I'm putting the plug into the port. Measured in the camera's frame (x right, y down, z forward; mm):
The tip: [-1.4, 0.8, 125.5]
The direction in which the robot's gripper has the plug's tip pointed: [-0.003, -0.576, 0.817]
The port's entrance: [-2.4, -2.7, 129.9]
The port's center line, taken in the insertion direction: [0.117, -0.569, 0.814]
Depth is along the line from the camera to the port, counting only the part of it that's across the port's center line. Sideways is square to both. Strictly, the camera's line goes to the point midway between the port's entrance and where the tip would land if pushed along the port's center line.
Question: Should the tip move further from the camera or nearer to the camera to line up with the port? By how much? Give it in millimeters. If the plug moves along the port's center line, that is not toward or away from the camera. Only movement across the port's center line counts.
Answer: 0.0 mm
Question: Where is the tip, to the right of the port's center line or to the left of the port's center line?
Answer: right
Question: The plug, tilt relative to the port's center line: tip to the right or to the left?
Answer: left
